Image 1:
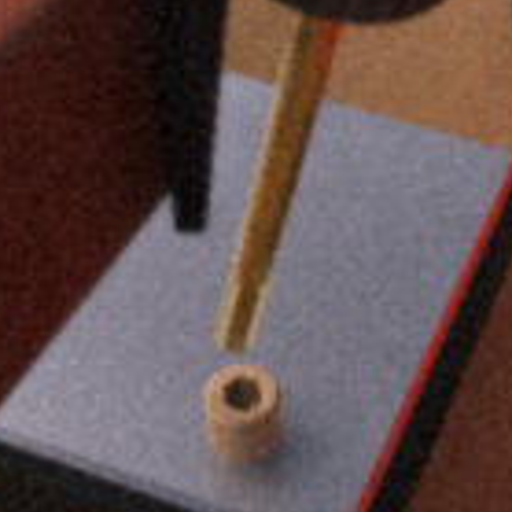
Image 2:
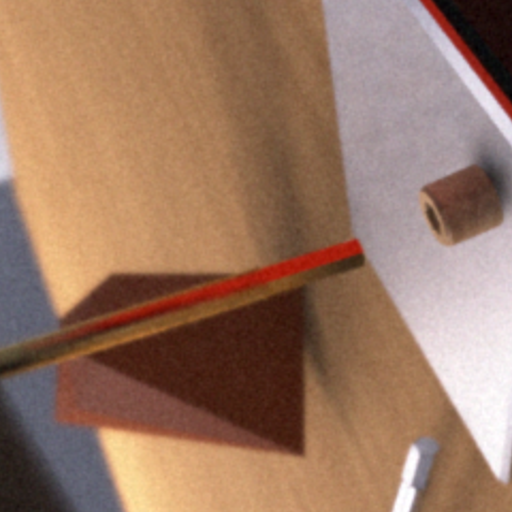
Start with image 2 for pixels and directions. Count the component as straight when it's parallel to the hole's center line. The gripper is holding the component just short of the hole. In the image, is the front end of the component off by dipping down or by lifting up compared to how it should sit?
down
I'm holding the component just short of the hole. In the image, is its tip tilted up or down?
Down
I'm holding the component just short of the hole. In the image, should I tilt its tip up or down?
Up
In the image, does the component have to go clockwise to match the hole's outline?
Yes.
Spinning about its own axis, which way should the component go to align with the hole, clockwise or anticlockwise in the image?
It should go clockwise.
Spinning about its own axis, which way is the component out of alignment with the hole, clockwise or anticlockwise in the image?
It's out anticlockwise.
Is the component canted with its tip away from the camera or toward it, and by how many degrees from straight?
Tip away from the camera, 10.8°
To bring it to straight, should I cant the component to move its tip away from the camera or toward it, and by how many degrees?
Tip toward the camera, 10.8°
